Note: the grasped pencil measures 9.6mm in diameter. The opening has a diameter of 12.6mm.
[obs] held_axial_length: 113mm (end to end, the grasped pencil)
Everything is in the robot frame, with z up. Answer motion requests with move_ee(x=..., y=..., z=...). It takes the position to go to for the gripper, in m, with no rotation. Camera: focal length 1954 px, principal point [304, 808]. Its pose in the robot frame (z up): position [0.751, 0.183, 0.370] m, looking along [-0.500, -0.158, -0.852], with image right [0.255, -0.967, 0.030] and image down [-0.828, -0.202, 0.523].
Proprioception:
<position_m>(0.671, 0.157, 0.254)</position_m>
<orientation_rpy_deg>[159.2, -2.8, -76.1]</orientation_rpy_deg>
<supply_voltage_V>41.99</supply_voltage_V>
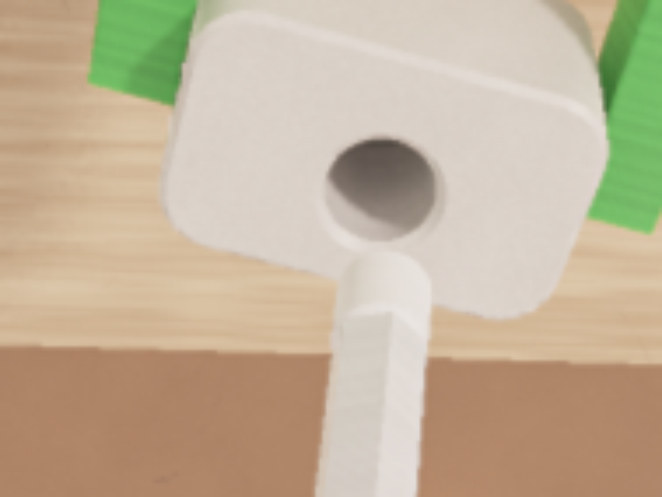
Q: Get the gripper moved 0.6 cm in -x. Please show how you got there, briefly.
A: Now at (0.671, 0.157, 0.254)
Move by (-0.006, 0.000, 0.000)
x: 0.671 - 0.006 = 0.665
y: 0.157 + 0.000 = 0.157
z: 0.254 + 0.000 = 0.254
Final answer: move_ee(x=0.665, y=0.157, z=0.254)

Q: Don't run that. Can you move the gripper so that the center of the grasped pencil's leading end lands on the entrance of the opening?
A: move_ee(x=0.675, y=0.157, z=0.233)
